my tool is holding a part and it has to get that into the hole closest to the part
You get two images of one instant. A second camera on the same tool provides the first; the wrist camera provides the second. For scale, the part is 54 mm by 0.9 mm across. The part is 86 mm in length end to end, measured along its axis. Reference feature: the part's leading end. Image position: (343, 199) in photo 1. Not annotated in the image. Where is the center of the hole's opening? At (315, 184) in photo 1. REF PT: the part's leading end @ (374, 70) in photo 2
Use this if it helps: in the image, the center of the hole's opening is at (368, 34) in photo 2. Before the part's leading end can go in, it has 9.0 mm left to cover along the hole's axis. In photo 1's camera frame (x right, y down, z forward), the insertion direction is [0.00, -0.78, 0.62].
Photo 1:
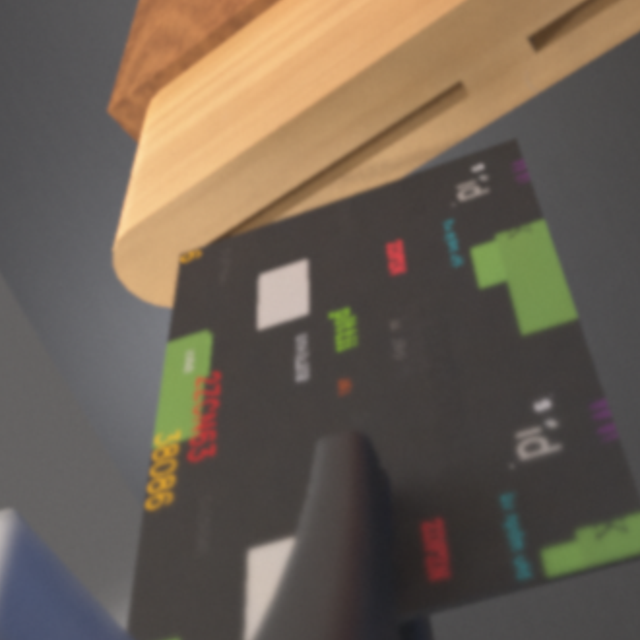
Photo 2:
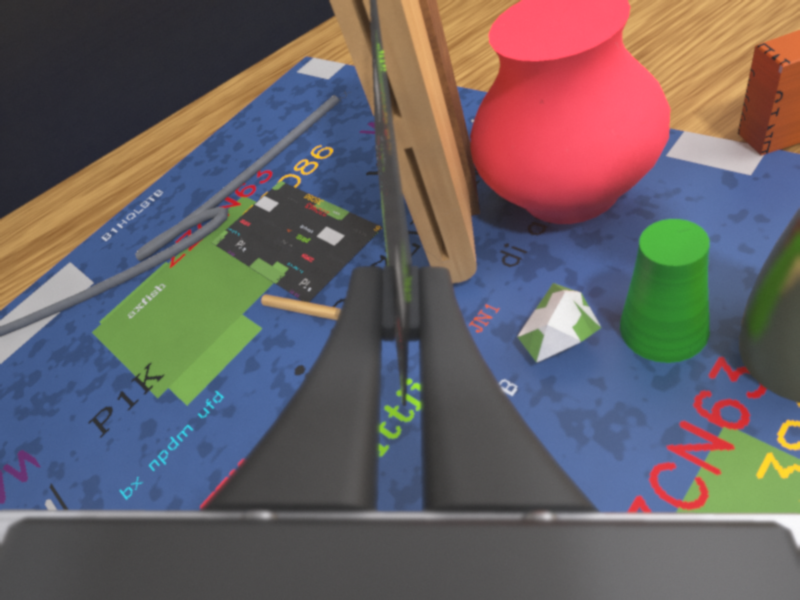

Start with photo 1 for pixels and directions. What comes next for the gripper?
Tilt the part's rear end 2.7° left and 7.3° away from the camera, pivoting on its tip. Twist it 16.7° counterclockwise, as seen from its rear end. Move the part 5 mm left and 4 mm away from the camera. Then push it straight in.
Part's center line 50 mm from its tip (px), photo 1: (358, 398)
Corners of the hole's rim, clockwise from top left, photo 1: (179, 261), (460, 80), (470, 95), (190, 272)
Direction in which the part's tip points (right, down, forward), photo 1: [-0.05, -0.70, 0.71]
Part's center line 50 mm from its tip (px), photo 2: (389, 207)
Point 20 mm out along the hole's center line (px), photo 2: (365, 72)
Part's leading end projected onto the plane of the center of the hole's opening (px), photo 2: (375, 53)
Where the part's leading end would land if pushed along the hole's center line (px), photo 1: (344, 165)
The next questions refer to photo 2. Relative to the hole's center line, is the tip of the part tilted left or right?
Left
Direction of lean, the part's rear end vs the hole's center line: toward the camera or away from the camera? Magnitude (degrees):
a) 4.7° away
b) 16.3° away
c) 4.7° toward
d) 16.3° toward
a
